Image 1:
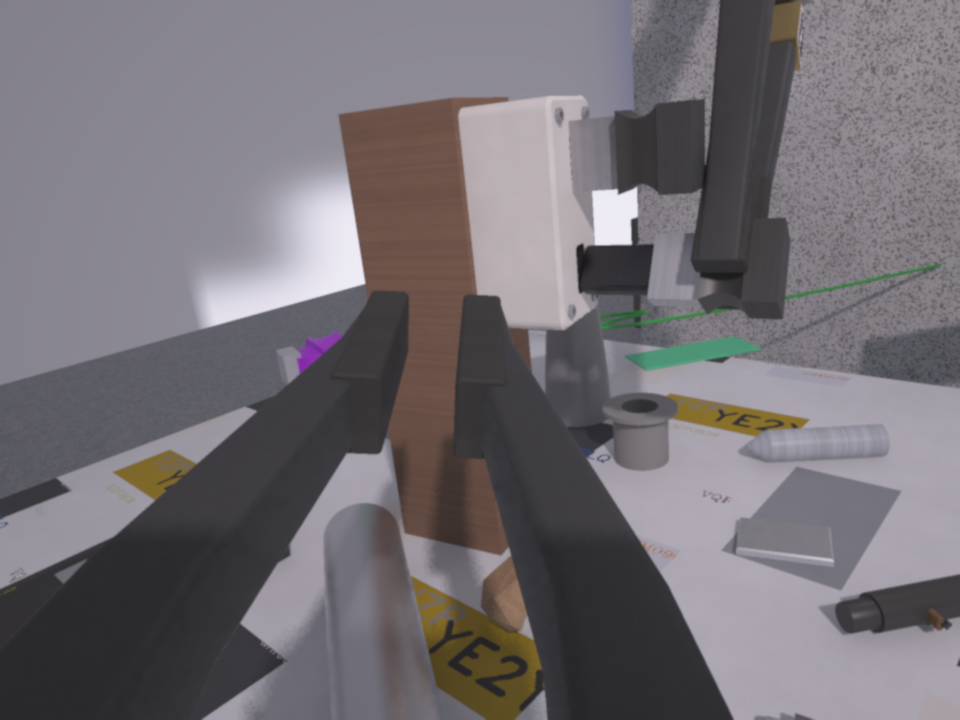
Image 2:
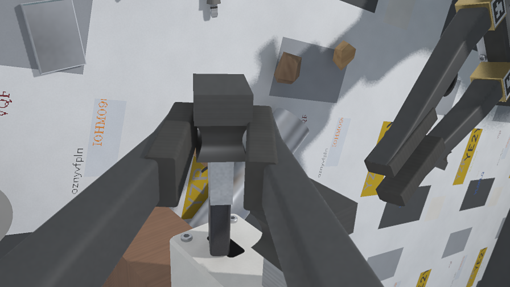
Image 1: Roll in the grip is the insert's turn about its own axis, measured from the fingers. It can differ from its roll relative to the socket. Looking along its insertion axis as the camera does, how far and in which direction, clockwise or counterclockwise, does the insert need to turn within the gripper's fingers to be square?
It needs to turn 8° clockwise in the fingers.
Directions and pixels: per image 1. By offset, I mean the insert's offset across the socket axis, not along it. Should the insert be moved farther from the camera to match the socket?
No
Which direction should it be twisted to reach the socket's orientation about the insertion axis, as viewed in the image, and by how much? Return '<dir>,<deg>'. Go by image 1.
counterclockwise,32
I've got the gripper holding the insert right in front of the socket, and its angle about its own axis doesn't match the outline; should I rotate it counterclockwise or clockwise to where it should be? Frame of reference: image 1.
Rotate it 32° counterclockwise.
